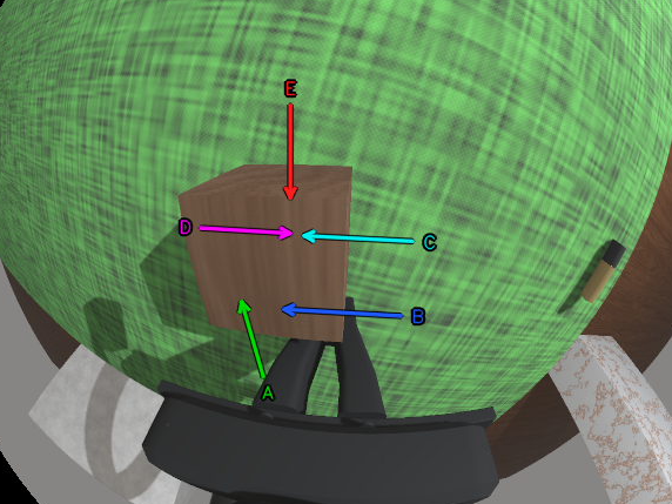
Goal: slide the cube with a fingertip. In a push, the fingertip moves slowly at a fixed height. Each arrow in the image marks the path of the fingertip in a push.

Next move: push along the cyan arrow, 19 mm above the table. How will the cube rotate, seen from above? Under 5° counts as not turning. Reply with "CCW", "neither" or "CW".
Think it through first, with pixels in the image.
The push goes from (412, 241) to (304, 235).
In the image, it goes mostly left.
The center of mass is at (282, 241). Projected to the push's height, it's at (286, 233).
The push's line passes through the center of mass.
Pushing left, through the center of mass, slides it with almost no turn.
Answer: neither
